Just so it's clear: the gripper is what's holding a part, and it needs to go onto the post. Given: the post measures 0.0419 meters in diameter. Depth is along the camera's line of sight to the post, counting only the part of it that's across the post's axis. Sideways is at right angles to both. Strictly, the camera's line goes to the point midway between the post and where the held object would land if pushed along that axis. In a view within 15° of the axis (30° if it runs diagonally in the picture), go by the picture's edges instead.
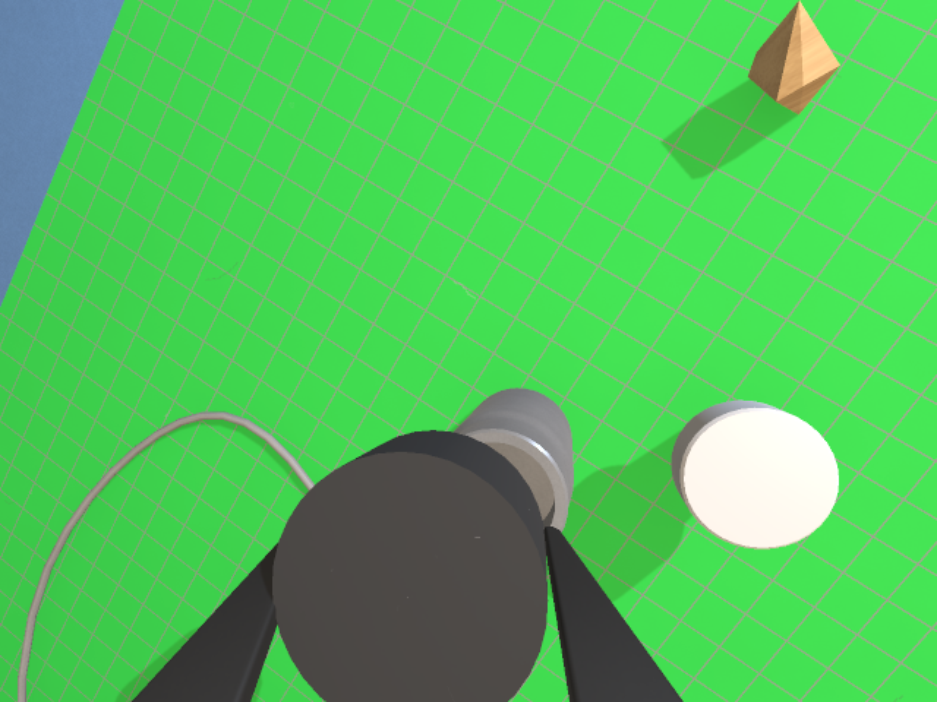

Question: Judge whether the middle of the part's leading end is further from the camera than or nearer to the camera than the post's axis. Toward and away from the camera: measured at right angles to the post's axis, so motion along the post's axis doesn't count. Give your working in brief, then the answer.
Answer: Leading end at [435, 538], post at [495, 500]
Gap along the axis ≈ 37.0 mm
Pushed straight on, it lands at [469, 481]
Its miss has a component of 3.8 px nearer to the camera
Scale that way ≈ 3.25 px/mm
Offset = 3.8 / 3.25 = 1.2 mm
Final answer: nearer
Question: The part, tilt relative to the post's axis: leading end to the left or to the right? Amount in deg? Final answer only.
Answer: 1 deg left
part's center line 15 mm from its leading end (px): [418, 568]
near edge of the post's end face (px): [524, 440]
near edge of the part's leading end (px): [481, 441]
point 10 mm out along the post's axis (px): [490, 513]
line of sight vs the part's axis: 24 deg
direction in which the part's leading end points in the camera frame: [0.14, 0.01, 0.99]
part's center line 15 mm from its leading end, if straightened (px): [414, 574]
